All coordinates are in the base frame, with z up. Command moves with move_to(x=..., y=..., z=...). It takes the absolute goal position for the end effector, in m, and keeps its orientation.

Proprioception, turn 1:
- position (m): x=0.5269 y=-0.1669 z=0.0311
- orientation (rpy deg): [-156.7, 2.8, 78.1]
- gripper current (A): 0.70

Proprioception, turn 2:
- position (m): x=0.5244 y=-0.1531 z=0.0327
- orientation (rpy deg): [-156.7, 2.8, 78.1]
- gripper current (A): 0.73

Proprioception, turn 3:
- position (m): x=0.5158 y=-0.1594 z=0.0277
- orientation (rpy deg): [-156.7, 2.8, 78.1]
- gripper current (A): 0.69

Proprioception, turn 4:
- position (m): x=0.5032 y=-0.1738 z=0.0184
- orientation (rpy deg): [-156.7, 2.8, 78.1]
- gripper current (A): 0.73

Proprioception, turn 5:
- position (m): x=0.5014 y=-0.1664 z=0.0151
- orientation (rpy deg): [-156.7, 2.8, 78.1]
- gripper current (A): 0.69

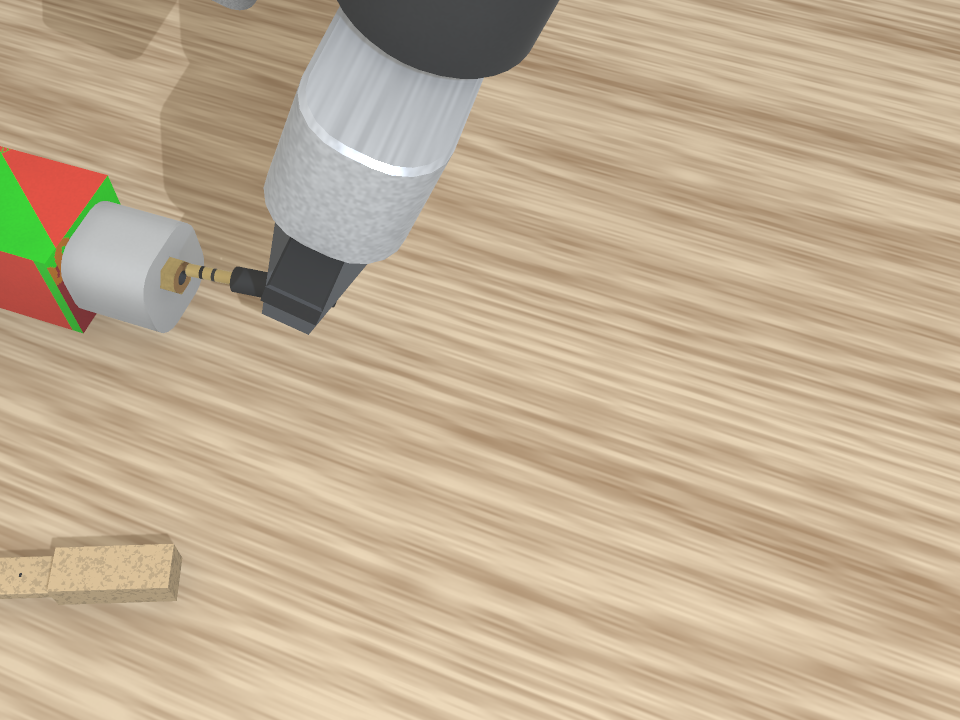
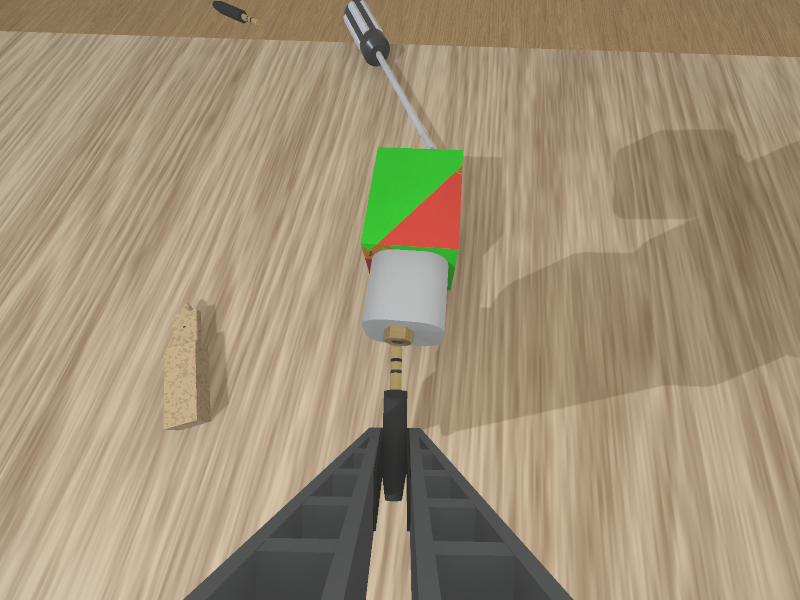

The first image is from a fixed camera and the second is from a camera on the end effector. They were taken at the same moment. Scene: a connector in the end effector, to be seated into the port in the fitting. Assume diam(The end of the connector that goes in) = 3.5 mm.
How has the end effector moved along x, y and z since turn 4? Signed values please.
x=-0.0018 y=0.0074 z=-0.0033
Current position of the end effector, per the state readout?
x=0.5014 y=-0.1664 z=0.0151
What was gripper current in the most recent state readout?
0.69 A
